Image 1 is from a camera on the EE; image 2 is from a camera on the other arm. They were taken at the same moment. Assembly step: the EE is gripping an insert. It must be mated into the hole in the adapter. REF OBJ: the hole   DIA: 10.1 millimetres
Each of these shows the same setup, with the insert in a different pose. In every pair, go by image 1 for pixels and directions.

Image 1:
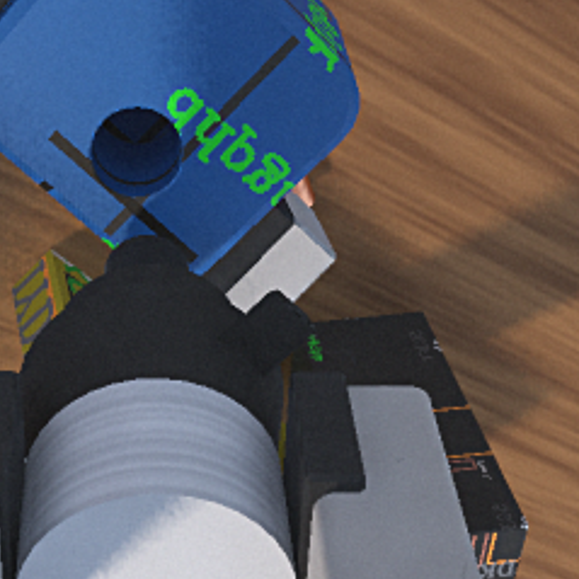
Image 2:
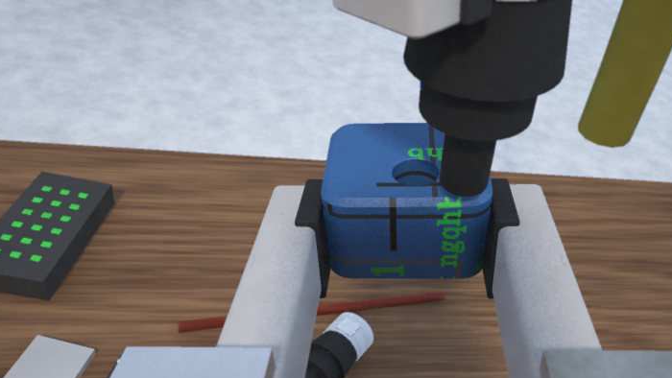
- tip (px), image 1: (146, 271)
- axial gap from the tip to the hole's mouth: 3.1 mm

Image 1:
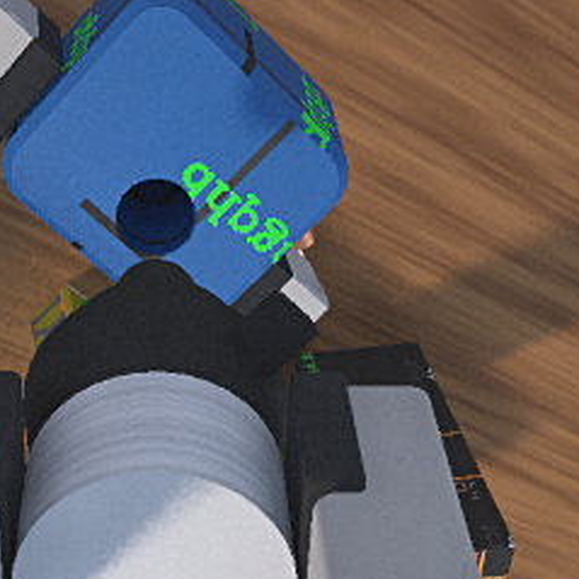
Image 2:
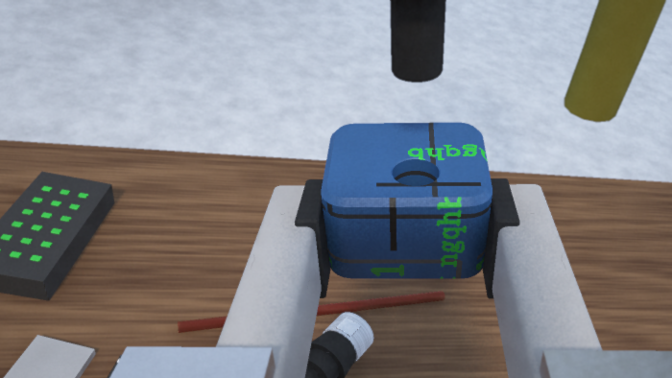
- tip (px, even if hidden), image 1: (155, 296)
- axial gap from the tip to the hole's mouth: 22.6 mm

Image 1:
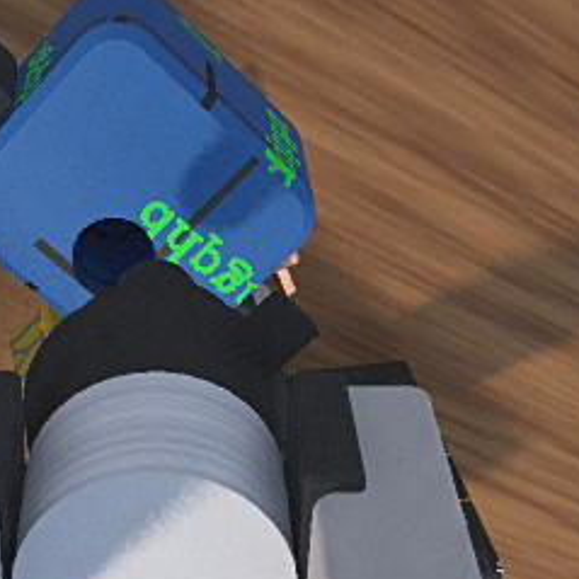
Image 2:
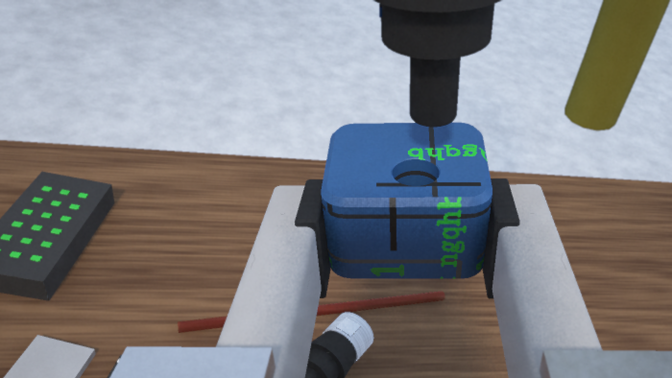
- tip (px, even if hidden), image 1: (155, 296)
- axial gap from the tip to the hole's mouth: 11.2 mm

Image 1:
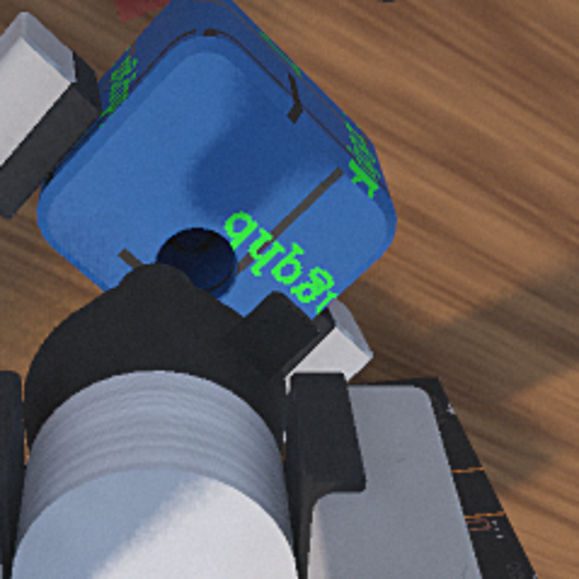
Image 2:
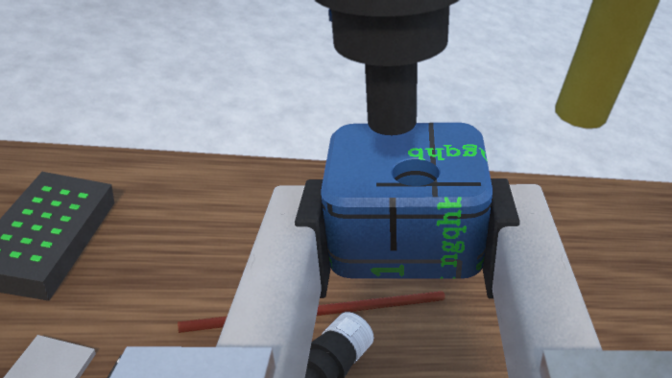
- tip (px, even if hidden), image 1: (155, 300)
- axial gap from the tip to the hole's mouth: 12.9 mm
